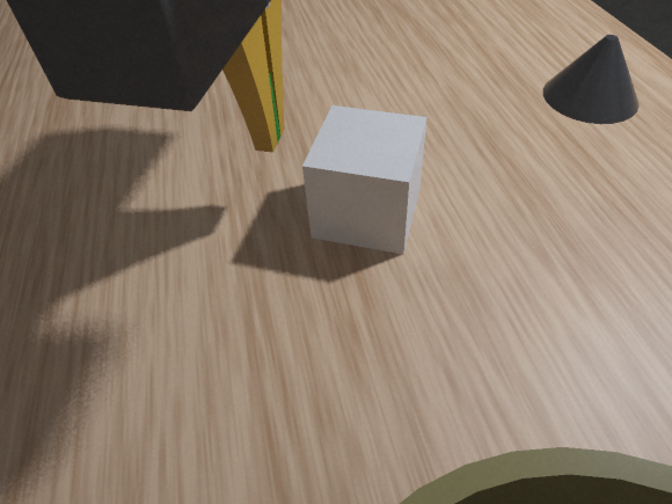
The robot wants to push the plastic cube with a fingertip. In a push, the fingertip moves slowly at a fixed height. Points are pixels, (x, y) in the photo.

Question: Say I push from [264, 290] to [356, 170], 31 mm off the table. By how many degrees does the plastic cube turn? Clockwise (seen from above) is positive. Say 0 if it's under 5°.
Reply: 0
